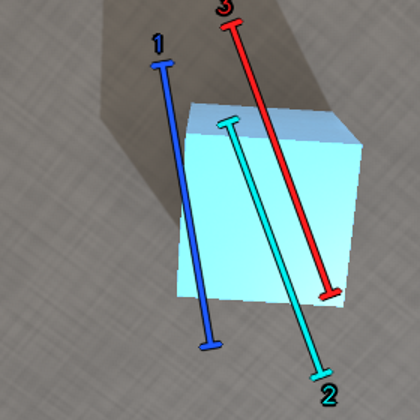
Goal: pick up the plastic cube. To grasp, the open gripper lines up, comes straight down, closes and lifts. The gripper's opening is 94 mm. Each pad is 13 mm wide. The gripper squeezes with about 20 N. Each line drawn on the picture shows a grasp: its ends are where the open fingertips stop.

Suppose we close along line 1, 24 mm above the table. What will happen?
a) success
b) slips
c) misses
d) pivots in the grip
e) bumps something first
a
